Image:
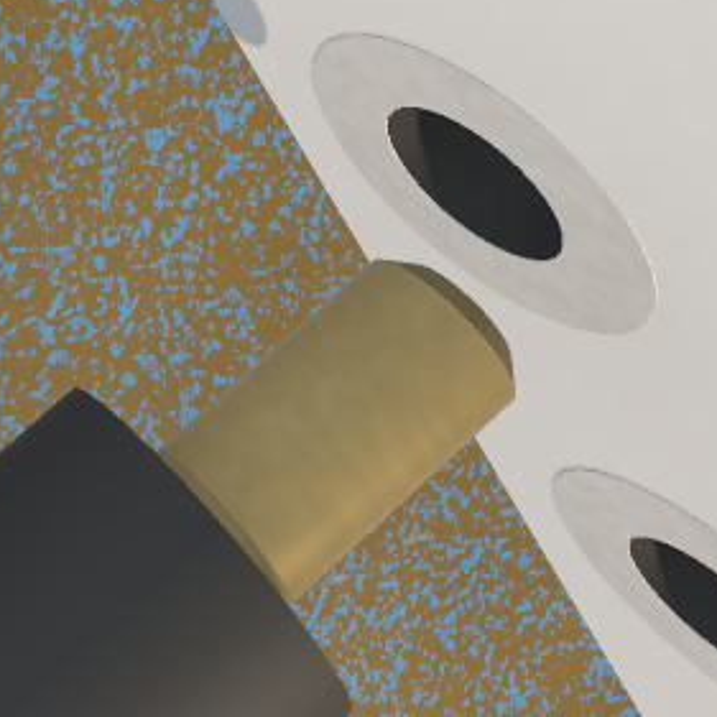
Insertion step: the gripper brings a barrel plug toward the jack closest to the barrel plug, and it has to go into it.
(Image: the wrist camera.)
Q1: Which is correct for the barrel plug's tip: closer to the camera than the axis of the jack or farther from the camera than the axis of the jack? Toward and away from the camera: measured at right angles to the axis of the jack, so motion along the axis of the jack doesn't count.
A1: Farther
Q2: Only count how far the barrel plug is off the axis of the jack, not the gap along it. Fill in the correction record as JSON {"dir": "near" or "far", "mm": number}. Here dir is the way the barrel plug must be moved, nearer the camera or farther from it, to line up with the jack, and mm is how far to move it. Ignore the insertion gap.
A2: {"dir": "near", "mm": 1}
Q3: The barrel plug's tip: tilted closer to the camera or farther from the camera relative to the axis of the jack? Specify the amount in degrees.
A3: 4° closer
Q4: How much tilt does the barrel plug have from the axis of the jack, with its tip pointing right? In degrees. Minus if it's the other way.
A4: 3
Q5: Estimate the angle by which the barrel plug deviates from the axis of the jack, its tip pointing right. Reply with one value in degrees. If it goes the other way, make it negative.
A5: 3
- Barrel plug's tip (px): [458, 312]
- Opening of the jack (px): [472, 182]
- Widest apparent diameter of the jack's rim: 219 px
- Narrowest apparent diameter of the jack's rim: 83 px
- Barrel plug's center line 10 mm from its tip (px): [227, 521]
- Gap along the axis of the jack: 3 mm
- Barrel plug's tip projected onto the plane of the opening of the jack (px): [521, 248]
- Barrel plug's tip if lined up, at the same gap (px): [408, 246]
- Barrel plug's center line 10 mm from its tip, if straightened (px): [244, 533]
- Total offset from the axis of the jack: 3 mm
